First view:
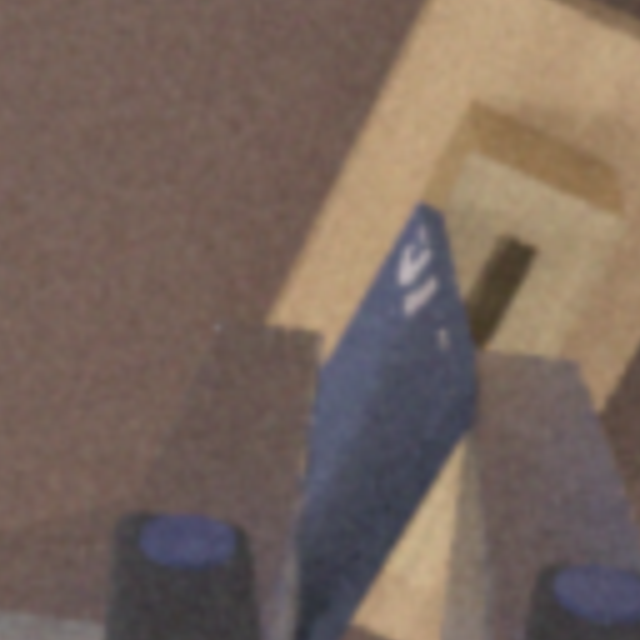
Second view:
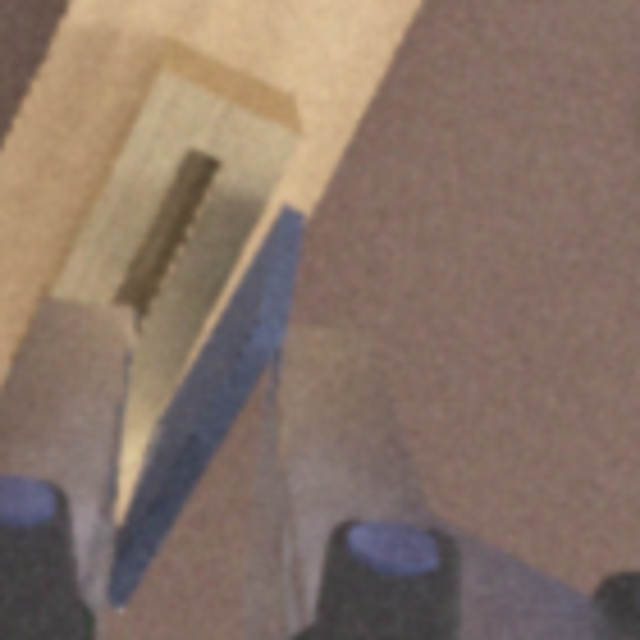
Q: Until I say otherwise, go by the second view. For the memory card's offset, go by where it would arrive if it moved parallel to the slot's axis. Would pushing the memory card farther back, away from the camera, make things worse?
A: Yes
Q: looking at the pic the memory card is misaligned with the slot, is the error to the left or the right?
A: to the right
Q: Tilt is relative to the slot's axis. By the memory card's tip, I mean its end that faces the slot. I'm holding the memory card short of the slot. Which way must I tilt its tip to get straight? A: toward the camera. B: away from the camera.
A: A
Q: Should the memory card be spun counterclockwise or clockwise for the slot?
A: Counterclockwise
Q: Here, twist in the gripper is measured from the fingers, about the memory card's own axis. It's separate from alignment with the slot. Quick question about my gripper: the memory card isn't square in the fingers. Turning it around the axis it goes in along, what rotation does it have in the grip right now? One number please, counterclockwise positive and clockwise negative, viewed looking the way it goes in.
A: -22.4°
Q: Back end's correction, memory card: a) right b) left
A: a
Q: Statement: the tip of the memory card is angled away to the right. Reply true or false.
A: true
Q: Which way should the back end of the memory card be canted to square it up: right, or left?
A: It should be canted right.
